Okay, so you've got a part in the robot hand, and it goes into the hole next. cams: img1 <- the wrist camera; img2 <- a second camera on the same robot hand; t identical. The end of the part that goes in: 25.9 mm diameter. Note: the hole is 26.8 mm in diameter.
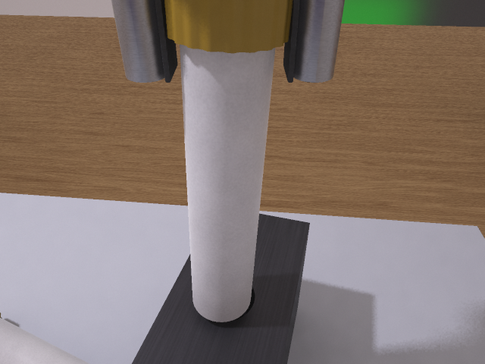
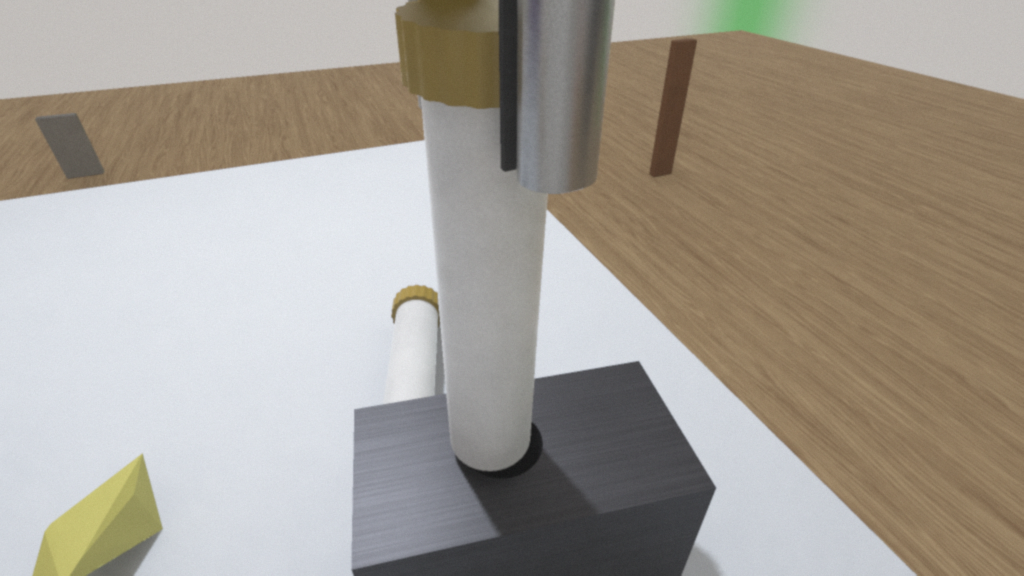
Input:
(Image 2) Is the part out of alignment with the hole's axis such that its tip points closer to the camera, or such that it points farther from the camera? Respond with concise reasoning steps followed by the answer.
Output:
If it were straight, the part would be seen about 38° from end-on
It's seen about 35° from end-on
Its top leans 38 - 35 = 3° closer to the camera, so its tip points farther from the camera
So: Farther

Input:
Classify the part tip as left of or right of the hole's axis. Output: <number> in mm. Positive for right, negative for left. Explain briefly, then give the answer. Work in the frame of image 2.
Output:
Tip at x=490, y=436, hole at x=502, y=442
Gap along the axis ≈ 3.4 mm
Pushed straight in, it lands at x=490, y=443
Its miss has a component of 11.8 px left
Scale that way ≈ 3.03 px/mm
Offset = 11.8 / 3.03 = 3.9 mm
So: -3.9

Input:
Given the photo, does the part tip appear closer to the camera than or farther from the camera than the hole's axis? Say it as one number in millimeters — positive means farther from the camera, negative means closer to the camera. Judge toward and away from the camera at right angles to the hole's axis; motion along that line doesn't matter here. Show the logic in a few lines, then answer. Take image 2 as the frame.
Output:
Image 2: tip at x=490, y=436, hole at x=502, y=442
Image 1: tip at x=221, y=297, hole at x=225, y=295
Let g be the gap along the axis, d the offset away from image 2's camera, and s the offset to the right in image 2
s ≈ -3.9 mm
In image 2 it looks 1.9 mm out along the axis: 0.61 g + 0.8 d + 0.01 s = 1.9
In image 1 it looks -1.9 mm across the axis (right is positive): -0.86 d + 0.5 s = -1.9
Solving: g = 3.3 mm, d = -0.1 mm
So: -0.1

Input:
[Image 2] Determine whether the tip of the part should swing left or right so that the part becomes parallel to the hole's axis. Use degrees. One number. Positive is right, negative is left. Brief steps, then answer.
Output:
Tip at x=490, y=436
50 mm back along its center line: x=489, y=323
If it were straight, that would be at x=485, y=318
The difference has a component of 3.8 px right
At about 3.73 px/mm, that's 3.8 / 3.73 = 1.0 mm
Its top leans asin(1.0 / 50) = 1° that way, so its tip points left
So: +1
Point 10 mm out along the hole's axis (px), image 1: x=225, y=281
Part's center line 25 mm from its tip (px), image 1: x=222, y=259
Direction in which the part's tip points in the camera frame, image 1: [-0.05, 0.81, 0.59]
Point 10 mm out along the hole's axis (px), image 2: x=502, y=422
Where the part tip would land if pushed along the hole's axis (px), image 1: x=222, y=302
